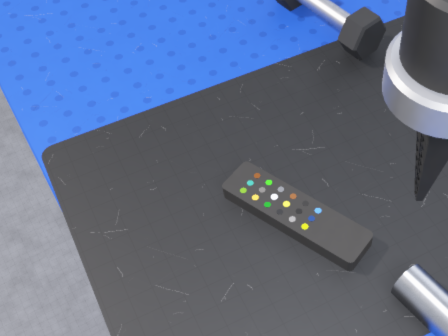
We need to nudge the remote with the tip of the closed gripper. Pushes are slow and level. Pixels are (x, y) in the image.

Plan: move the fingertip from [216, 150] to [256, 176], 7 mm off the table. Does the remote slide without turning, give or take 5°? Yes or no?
Yes
